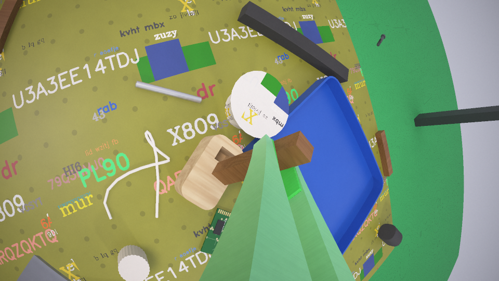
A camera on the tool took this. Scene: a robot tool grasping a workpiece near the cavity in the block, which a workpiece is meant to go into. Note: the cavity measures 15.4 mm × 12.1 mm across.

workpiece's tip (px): (221, 173)
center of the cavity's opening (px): (225, 157)
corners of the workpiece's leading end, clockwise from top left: (217, 162), (230, 174), (224, 185), (211, 173)
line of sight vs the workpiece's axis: 38°
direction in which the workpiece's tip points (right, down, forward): [-0.68, 0.29, 0.68]
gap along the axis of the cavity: 9.2 mm
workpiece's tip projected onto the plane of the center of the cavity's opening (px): (216, 172)
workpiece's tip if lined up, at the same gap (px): (230, 157)
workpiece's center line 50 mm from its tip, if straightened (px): (254, 181)
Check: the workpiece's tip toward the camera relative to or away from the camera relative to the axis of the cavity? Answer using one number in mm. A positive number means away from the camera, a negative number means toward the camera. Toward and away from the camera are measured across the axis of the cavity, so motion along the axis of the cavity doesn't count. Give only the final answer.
-5.8
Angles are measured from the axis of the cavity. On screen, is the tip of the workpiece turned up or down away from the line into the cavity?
down
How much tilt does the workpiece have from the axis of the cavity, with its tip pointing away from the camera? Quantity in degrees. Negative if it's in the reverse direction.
-12
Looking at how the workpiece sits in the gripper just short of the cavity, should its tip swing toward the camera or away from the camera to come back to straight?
Its tip should swing 12° away from the camera.
